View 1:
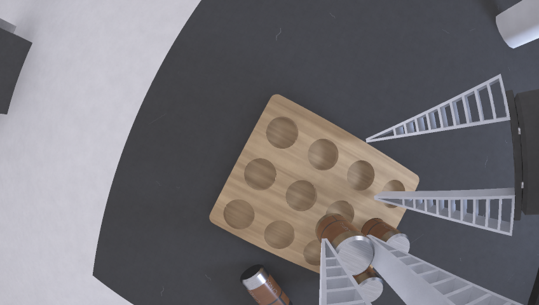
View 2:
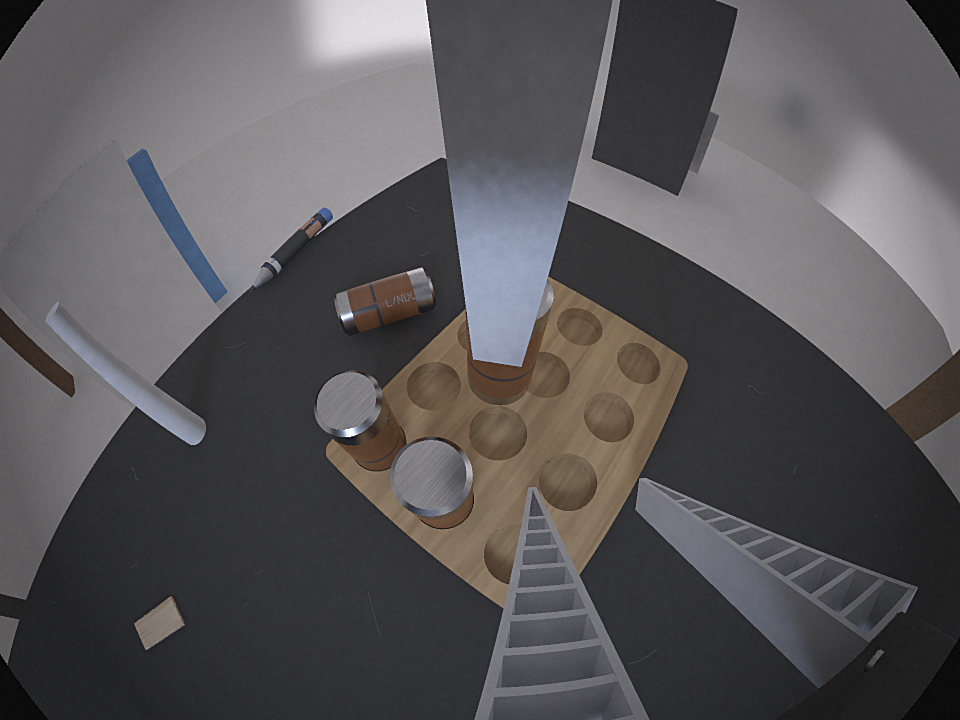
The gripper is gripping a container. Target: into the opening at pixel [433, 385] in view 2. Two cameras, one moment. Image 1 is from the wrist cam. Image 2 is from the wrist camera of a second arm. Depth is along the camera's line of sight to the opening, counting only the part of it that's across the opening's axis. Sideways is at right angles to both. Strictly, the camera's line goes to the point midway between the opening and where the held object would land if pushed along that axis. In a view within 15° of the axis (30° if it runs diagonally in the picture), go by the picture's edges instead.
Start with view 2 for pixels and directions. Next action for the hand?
Move the container 32 mm to the left and 12 mm further from the camera. Then push it straight in.
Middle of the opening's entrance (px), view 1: (318, 252)
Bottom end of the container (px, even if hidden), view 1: (331, 228)
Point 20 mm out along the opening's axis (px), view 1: (322, 261)
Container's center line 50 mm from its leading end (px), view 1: (350, 252)
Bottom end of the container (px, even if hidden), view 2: (498, 378)
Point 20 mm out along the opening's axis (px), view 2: (429, 365)
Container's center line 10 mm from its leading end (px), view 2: (500, 367)
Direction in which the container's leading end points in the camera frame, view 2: [0.00, 0.54, 0.84]
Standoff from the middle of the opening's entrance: 26 mm
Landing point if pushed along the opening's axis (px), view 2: (495, 403)
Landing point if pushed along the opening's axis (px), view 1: (324, 219)
